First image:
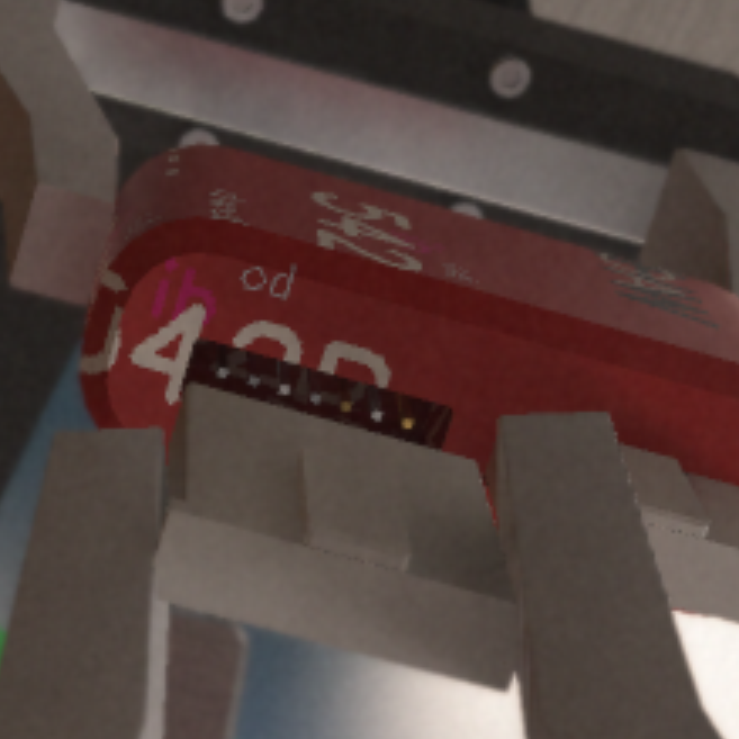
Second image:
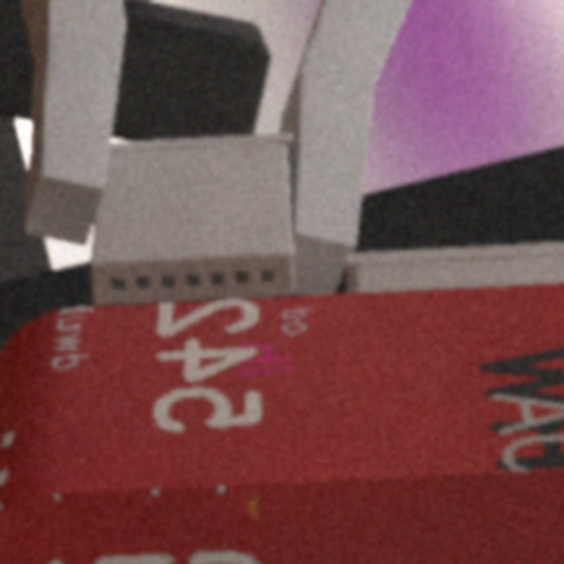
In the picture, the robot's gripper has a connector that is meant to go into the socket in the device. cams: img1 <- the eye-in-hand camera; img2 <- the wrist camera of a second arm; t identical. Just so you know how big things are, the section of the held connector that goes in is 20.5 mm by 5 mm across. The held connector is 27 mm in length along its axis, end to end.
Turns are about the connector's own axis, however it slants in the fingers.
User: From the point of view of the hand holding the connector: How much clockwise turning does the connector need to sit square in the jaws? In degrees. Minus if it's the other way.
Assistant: -19
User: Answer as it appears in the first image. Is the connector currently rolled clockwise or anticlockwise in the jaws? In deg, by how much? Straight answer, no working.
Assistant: 19° clockwise
